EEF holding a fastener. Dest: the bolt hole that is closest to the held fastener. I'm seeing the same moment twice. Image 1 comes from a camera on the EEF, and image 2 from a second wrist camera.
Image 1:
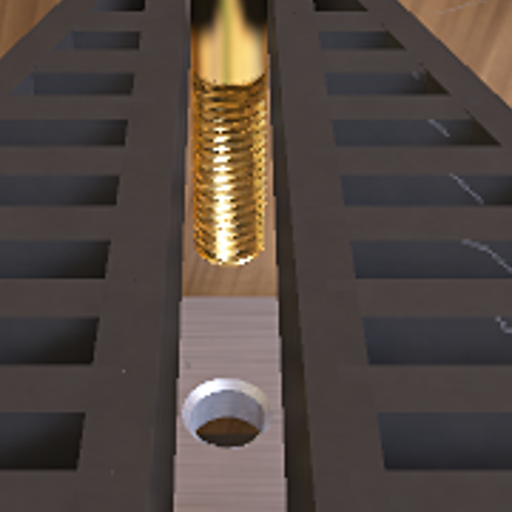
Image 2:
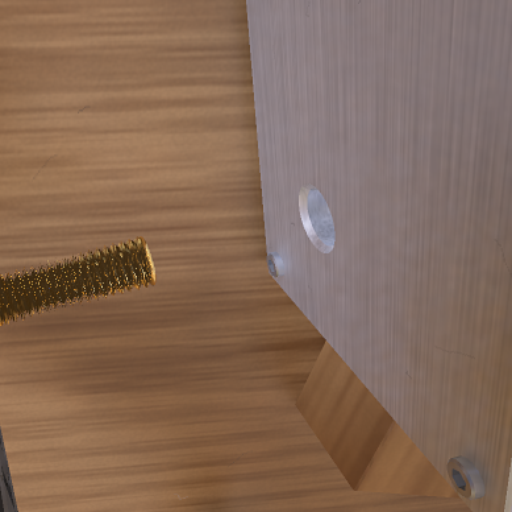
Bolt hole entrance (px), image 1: [227, 412]
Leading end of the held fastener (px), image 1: [229, 244]
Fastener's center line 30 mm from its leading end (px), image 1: [229, 14]
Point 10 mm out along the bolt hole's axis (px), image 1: [227, 352]
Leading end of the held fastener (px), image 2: [148, 260]
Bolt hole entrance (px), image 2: [315, 218]
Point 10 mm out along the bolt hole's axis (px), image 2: [251, 235]
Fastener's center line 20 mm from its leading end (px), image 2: [21, 294]
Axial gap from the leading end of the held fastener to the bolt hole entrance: 26 mm
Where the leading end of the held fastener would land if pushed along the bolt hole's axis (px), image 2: [314, 216]
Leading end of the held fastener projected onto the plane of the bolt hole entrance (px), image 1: [228, 409]
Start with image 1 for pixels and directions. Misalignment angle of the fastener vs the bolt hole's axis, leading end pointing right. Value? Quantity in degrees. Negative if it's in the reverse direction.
0
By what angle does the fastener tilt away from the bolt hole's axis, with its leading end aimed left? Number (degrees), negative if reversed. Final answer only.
0
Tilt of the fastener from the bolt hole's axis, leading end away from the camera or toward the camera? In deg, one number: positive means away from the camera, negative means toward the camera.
0
